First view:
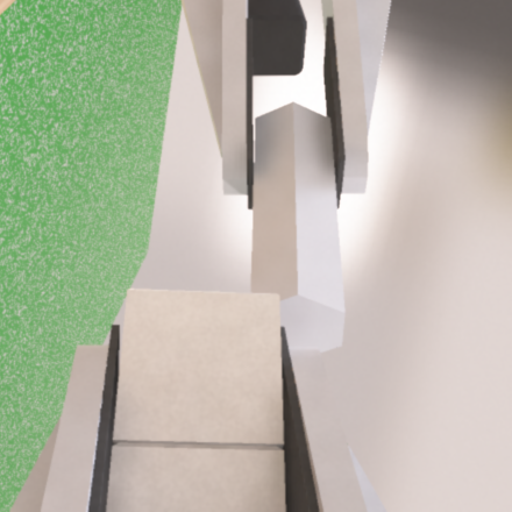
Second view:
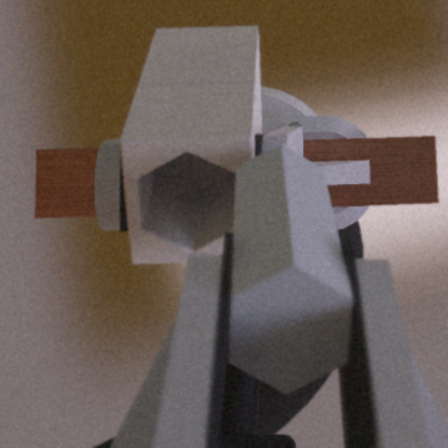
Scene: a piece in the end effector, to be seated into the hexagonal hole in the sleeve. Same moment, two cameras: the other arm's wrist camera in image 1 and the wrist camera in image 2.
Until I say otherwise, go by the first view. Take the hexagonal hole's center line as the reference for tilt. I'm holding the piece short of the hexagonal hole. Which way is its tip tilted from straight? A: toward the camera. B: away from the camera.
A
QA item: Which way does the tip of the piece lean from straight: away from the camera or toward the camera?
The tip leans 10° toward the camera.
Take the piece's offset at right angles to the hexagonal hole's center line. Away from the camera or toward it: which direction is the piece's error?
Away from the camera.
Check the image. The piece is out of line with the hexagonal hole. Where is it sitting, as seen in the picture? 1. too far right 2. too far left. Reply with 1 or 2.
1
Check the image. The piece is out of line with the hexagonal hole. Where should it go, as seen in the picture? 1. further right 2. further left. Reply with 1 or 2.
2
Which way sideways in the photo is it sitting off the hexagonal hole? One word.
right
